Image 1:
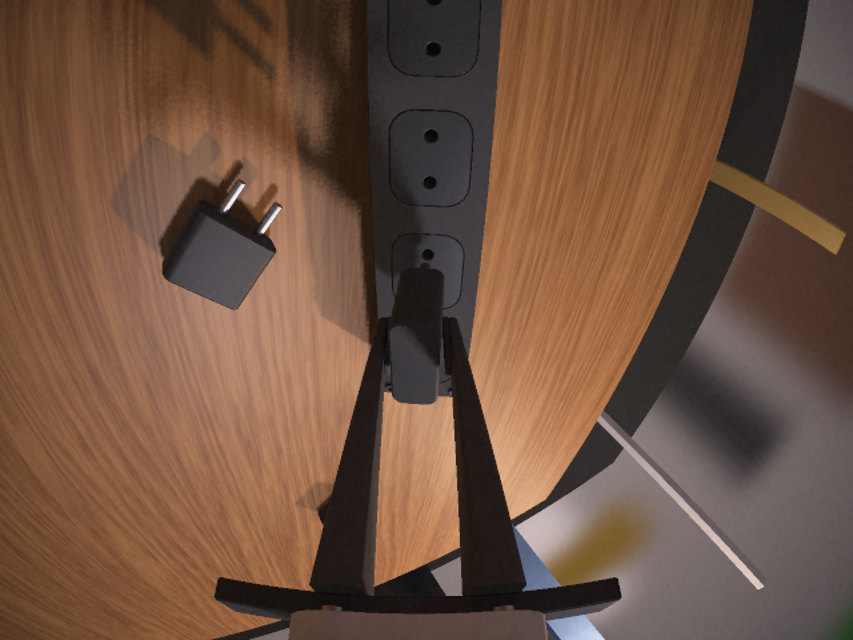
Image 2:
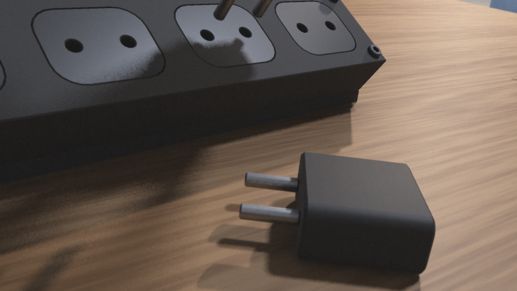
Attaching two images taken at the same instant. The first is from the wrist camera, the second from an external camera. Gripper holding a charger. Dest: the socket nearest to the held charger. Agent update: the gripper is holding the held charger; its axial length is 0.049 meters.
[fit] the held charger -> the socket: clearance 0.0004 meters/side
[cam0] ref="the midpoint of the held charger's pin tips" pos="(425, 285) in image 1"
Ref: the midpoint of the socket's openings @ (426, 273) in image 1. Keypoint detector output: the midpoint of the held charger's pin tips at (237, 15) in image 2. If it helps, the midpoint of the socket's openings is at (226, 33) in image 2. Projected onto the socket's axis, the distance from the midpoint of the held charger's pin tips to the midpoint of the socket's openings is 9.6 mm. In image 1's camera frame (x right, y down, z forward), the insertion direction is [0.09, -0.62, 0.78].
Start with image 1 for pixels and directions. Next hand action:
It's lined up and straight, so slide it straight in.
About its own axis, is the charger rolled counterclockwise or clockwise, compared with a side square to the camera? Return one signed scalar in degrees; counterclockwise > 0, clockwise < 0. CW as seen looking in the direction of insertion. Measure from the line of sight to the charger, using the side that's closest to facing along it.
6
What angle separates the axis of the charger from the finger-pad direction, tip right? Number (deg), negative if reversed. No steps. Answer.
5
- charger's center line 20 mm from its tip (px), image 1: (421, 315)
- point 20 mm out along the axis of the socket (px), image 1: (423, 300)
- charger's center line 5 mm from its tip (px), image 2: (243, 6)
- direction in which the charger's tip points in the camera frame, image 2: [-0.46, 0.56, 0.69]
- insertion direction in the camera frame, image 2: [-0.46, 0.56, 0.69]
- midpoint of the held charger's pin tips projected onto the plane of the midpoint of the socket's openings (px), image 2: (227, 33)
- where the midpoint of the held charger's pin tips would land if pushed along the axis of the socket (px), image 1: (426, 273)
